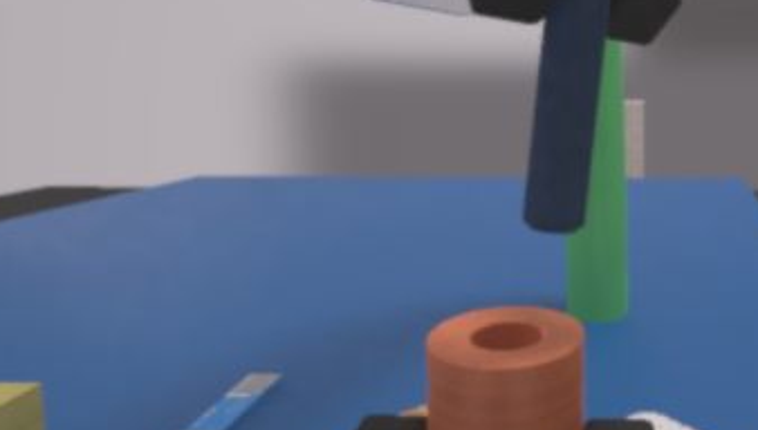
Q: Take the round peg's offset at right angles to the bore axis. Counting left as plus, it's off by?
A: -5.5 mm
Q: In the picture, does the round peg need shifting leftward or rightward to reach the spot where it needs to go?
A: It needs shifting leftward.
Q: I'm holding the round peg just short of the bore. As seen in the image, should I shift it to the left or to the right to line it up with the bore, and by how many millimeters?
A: To the left, 5.5 mm
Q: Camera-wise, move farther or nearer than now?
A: Farther
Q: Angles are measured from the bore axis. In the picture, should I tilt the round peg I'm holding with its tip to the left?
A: No
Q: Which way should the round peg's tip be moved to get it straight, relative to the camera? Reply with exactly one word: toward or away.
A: away
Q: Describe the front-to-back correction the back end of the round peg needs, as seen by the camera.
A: Leaning toward the camera
